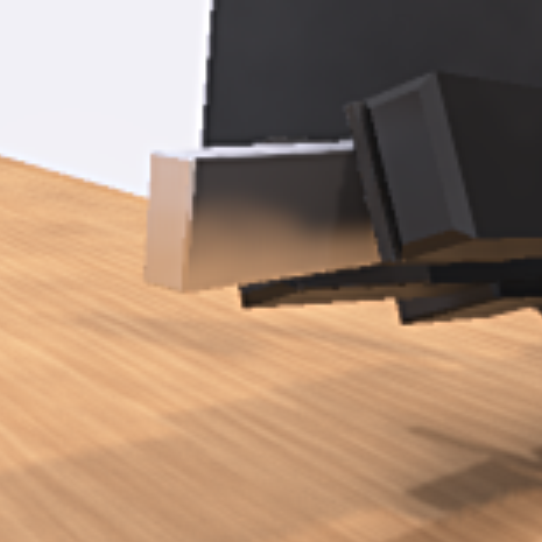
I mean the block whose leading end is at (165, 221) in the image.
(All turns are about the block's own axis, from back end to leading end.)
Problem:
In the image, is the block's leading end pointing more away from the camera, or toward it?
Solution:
toward
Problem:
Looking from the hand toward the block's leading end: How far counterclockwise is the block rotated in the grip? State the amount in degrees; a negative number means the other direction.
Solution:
24
